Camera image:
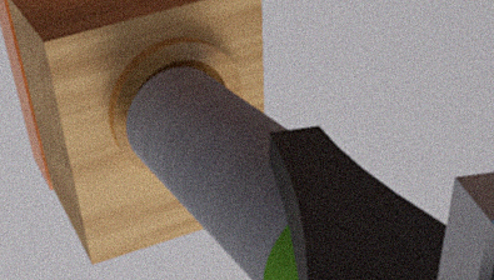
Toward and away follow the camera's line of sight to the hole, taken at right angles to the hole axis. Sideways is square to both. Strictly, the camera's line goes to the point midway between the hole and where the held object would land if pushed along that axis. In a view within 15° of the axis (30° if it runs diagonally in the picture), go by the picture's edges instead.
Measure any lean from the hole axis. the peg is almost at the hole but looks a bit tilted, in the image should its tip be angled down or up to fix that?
its tip should be angled up.

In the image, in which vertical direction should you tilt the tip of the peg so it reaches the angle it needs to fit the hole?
Up

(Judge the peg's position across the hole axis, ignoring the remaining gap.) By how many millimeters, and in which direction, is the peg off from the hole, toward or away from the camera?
3.8 mm toward the camera
